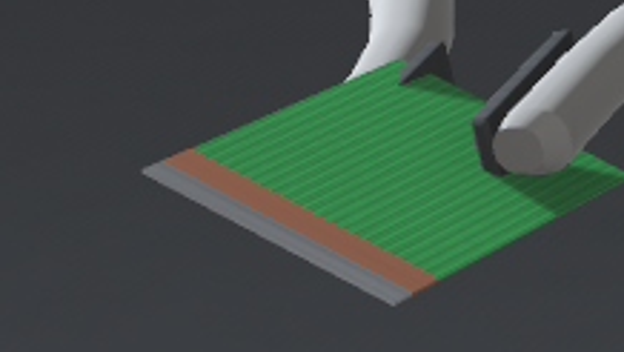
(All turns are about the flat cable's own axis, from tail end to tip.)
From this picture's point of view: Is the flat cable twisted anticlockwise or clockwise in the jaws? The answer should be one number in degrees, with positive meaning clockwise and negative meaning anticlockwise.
31
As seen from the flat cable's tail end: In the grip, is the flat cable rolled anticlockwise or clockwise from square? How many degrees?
Anticlockwise, 31°
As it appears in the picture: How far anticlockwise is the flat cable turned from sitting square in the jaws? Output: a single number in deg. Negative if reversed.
-31
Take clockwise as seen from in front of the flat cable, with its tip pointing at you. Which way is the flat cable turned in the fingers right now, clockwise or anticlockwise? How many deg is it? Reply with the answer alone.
Clockwise, 31°
